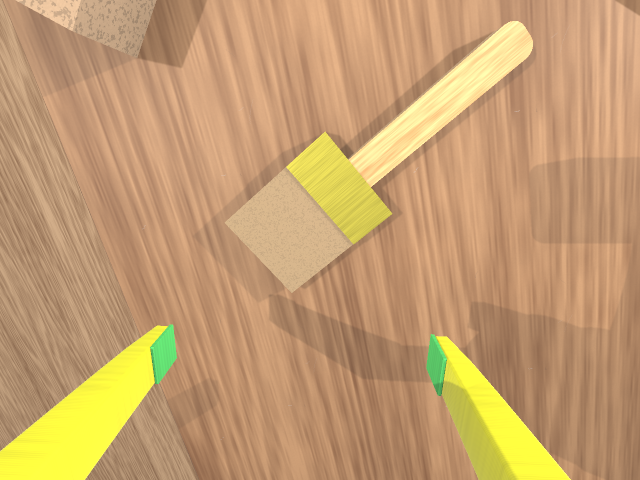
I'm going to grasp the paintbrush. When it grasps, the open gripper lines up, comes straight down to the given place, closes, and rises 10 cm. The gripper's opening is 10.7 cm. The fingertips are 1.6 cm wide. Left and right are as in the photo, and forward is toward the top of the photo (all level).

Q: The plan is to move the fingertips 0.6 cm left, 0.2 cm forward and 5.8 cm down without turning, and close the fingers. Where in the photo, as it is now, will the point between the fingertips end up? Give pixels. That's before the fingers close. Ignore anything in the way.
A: (299, 284)

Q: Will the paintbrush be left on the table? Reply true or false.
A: true

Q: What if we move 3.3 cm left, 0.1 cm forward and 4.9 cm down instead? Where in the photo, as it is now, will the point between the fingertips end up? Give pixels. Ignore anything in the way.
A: (249, 292)

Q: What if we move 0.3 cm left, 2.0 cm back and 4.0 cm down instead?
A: (301, 335)

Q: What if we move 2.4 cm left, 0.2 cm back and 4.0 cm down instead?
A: (261, 305)

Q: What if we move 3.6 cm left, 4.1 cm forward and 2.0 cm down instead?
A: (223, 239)

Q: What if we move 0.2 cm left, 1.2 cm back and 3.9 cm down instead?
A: (302, 322)

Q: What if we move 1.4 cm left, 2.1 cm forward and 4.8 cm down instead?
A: (282, 259)
